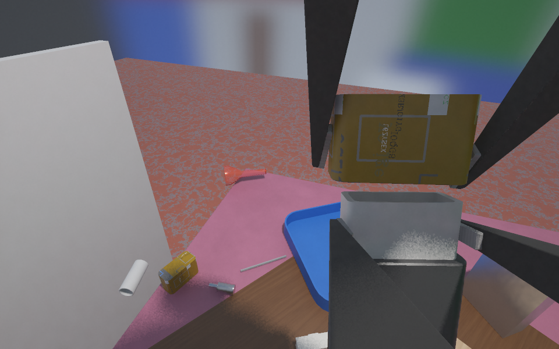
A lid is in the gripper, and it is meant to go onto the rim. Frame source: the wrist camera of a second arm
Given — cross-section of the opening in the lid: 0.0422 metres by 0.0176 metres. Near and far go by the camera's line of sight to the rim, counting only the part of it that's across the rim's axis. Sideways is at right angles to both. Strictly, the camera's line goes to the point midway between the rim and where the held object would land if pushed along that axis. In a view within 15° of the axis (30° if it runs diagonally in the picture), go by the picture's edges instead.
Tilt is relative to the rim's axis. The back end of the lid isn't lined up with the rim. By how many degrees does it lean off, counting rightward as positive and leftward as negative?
+1.6°

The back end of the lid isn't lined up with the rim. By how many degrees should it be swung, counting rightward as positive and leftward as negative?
-1.6°

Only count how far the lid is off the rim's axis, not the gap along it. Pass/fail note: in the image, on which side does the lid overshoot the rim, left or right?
Left

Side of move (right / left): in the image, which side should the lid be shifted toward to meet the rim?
Right

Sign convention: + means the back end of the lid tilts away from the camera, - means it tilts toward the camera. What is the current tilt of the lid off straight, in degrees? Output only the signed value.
-2.5

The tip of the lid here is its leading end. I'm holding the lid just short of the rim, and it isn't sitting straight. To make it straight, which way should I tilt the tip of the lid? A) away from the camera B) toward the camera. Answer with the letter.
B

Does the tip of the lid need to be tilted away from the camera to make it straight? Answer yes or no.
no
